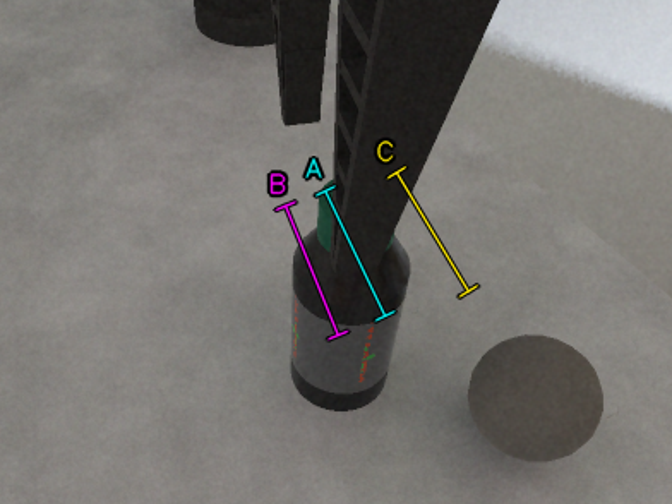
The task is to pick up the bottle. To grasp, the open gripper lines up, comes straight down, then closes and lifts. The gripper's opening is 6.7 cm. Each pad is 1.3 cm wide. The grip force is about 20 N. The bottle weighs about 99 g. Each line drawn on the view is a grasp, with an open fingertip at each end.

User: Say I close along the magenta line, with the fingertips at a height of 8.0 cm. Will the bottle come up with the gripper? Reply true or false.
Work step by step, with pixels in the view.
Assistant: Open fingertips: (285, 206) and (338, 335)
Way in: clear.
The fingers overlap it by 2.4 cm from their tips.
They meet a corner or a slope.
That's too steep for friction to hold.
Answer: false
